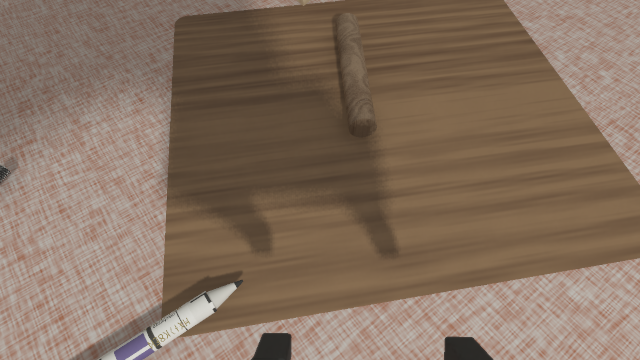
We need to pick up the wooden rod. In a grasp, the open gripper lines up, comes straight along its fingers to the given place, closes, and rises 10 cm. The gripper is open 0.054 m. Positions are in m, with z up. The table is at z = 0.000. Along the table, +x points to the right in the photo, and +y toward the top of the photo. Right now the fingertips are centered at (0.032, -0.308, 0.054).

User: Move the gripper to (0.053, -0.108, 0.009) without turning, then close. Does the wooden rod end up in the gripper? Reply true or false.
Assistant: true

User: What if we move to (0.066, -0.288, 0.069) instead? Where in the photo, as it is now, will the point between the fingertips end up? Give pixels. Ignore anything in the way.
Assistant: (465, 278)
